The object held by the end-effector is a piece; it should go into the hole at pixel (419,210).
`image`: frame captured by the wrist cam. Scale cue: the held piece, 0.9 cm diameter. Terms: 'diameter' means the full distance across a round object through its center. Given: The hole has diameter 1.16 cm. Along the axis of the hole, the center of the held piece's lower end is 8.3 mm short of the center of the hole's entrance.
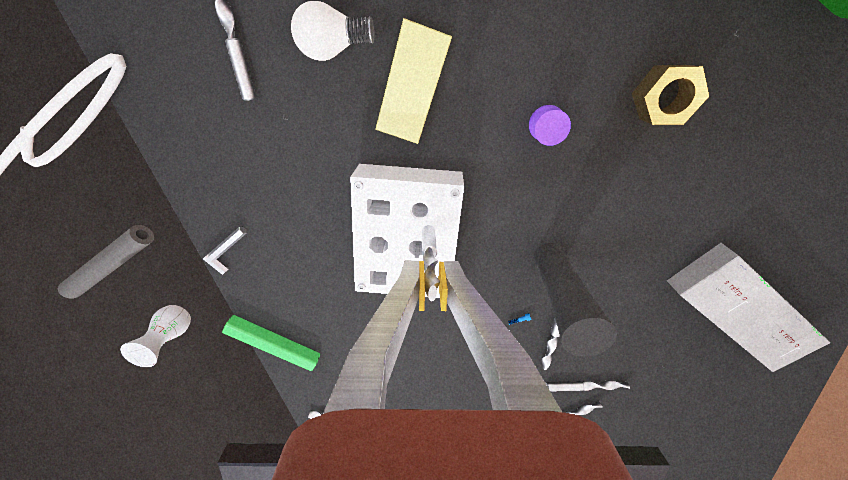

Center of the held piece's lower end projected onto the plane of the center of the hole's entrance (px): x=428, y=225
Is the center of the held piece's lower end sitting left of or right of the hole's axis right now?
Right
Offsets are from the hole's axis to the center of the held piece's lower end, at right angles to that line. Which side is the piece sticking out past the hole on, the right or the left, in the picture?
right
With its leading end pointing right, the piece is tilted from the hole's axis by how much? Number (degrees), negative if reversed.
-3
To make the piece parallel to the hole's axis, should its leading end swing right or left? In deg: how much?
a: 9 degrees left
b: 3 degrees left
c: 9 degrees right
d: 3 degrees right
d
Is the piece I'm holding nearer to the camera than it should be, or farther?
It's farther than it should be.
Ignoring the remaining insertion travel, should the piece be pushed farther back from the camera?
No.
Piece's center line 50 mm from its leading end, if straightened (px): x=425, y=273
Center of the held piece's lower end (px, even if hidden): x=428, y=230
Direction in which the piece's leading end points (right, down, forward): [-0.01, -0.40, 0.92]
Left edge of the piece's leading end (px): x=423, y=230
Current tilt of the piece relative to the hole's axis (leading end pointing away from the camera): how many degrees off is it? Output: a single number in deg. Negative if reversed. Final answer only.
6
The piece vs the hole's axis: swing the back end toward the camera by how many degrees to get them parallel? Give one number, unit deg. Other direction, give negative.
-6
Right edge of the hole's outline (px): x=428, y=211
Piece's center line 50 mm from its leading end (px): x=430, y=264
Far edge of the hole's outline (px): x=419, y=218
